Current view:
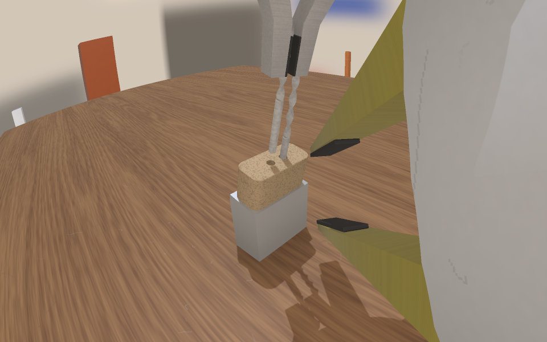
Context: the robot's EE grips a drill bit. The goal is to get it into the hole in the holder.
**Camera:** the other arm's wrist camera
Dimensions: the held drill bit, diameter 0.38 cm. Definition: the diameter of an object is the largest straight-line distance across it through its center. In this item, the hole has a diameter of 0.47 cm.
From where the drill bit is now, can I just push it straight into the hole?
Yes. It's lined up and straight, so push it straight in.
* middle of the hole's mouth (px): (270, 162)
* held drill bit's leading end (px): (272, 151)
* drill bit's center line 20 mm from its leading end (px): (277, 115)
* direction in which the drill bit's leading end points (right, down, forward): [-0.12, 0.79, 0.60]
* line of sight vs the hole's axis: 55°
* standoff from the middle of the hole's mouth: 7 mm
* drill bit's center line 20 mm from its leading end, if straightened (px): (277, 115)
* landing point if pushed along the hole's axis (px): (270, 162)
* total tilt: 0°
